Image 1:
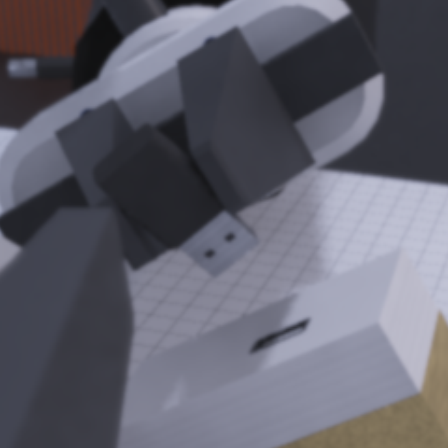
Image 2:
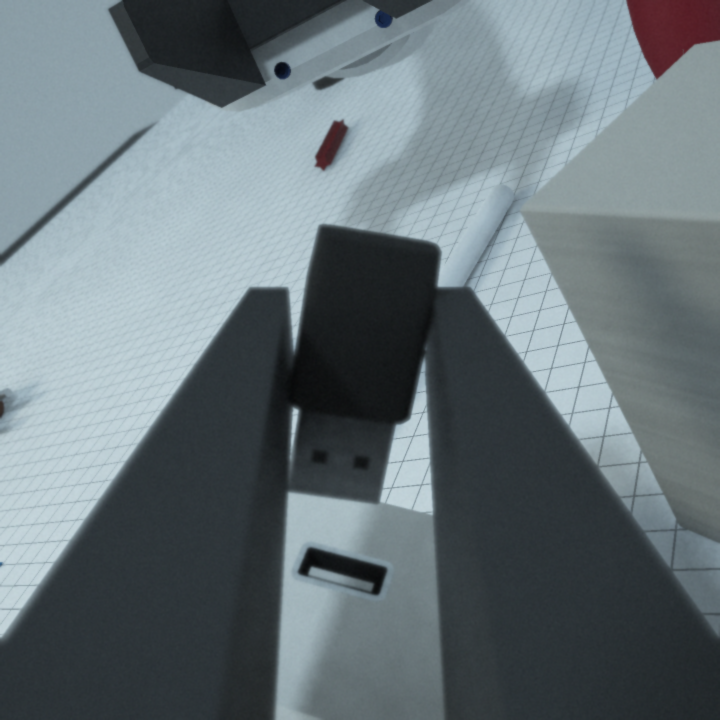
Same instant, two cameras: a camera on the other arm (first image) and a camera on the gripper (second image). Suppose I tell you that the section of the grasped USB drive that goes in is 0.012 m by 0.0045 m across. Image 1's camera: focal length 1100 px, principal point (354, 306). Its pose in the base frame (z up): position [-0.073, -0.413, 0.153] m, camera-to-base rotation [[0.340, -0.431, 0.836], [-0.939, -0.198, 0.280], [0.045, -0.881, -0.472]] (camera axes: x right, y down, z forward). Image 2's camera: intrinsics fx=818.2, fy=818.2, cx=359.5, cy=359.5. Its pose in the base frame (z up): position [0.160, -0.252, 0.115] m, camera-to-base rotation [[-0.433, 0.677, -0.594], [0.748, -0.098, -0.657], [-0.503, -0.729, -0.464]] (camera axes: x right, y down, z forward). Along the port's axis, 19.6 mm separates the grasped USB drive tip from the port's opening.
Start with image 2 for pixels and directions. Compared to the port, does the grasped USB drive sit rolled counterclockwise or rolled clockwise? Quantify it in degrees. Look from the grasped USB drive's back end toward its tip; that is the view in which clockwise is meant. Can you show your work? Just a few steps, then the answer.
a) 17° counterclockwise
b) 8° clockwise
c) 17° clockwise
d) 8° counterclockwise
Across its tip, its midline runs from (286, 484) to (378, 496)
Matched to the port, that would run from (289, 477) to (377, 503)
So it's rolled about 17° counterclockwise
So: a
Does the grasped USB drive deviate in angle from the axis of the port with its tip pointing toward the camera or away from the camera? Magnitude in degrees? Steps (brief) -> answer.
If it were straight, the grasped USB drive would be seen about 38° from end-on
It's seen about 61° from end-on
Its back end leans 61 - 38 = 23° away from the camera, so its tip points toward the camera
So: toward, 23°
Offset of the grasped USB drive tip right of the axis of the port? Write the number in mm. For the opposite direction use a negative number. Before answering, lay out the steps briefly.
Tip at (333, 490), port at (342, 570)
Gap along the axis ≈ 19.6 mm
Pushed straight in, it lands at (336, 574)
Its miss has a component of 6.7 px left
Scale that way ≈ 6.86 px/mm
Offset = 6.7 / 6.86 = 1.0 mm
So: -1.0
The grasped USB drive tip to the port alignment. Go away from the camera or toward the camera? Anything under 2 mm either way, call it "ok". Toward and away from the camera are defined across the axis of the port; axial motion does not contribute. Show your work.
Image 2: tip at (333, 490), port at (342, 570)
Image 1: tip at (235, 255), port at (279, 336)
Let g be the gap along the axis, d the offset away from image 2's camera, and s the offset to the right in image 2
s ≈ -1.0 mm
In image 2 it looks 10.1 mm out along the axis: 0.54 g + 0.84 d + 0.01 s = 10.1
In image 1 it looks 18.7 mm out along the axis: 0.95 g - 0.32 d + 0.04 s = 18.7
Solving: g = 19.5 mm, d = -0.5 mm
So: ok
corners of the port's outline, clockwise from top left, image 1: (258, 340), (307, 319), (302, 331), (252, 352)
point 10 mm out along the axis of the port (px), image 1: (255, 297)
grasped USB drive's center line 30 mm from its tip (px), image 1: (134, 164)
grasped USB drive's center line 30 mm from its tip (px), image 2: (374, 267)
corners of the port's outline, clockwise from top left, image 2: (308, 546), (388, 567), (379, 596), (296, 574)
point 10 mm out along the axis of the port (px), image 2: (341, 530)
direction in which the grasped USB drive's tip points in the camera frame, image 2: [-0.17, 0.92, 0.34]
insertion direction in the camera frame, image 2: [0.00, 0.73, 0.68]
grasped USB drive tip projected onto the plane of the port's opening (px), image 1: (283, 332)
